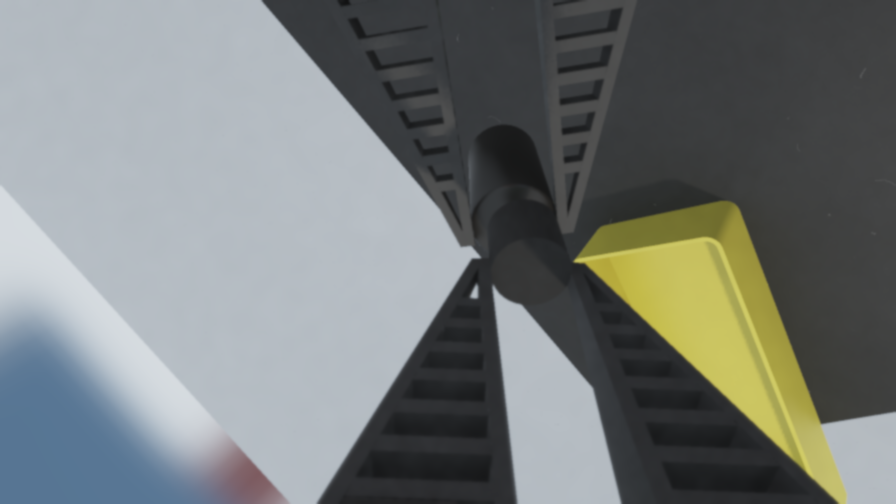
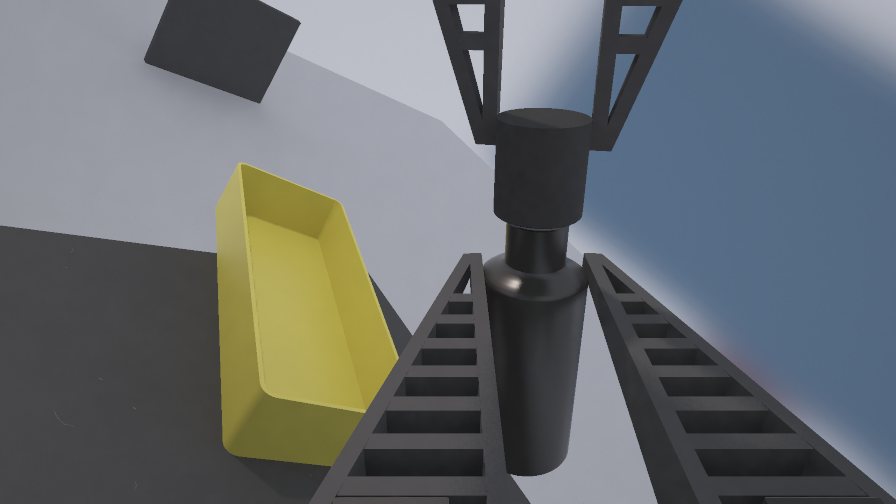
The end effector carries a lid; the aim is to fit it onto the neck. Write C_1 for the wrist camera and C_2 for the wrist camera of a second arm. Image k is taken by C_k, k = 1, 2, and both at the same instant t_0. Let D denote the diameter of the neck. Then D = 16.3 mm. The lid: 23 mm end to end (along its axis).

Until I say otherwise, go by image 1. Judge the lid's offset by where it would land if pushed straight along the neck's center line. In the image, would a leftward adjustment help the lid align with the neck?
Yes
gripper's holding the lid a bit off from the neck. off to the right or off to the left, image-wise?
to the right
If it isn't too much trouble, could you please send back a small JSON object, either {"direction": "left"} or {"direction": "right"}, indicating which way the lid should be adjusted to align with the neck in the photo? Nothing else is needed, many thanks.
{"direction": "left"}
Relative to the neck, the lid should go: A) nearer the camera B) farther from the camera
B
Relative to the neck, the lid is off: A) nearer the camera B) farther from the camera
A
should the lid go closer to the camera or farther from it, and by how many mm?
farther from the camera, 8.3 mm
